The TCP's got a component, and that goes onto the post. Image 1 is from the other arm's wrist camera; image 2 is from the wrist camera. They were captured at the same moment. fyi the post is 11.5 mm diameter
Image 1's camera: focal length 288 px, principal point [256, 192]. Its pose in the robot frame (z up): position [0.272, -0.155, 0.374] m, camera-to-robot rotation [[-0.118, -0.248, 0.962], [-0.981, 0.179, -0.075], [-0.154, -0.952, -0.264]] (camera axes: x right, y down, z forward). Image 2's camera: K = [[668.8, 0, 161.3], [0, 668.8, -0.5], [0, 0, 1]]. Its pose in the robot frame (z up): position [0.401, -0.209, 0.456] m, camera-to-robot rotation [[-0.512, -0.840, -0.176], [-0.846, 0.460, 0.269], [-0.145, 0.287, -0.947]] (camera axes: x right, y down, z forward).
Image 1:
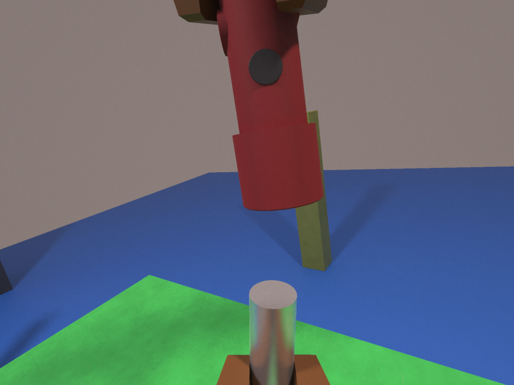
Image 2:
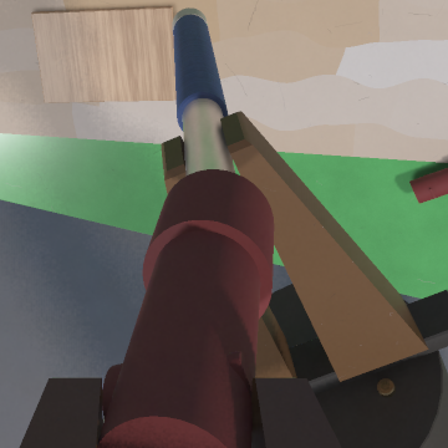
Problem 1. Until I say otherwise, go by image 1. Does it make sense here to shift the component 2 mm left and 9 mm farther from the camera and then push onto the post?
Not yet. That move goes the wrong way. Tilt the component's back end 9° right and 5° closer to the camera, pivoting on its leading end. Move the component 2 mm left and 9 mm closer to the camera. Then push it straight on.
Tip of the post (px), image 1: [273, 293]
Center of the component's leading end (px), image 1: [282, 200]
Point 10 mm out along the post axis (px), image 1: [273, 256]
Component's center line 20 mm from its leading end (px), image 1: [272, 120]
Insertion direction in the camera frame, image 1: [0.00, 0.96, 0.27]
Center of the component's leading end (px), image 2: [217, 220]
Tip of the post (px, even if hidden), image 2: [215, 206]
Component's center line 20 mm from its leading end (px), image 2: [204, 288]
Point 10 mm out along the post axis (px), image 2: [218, 232]
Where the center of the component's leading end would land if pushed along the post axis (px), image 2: [209, 166]
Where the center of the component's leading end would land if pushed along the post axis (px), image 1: [281, 273]
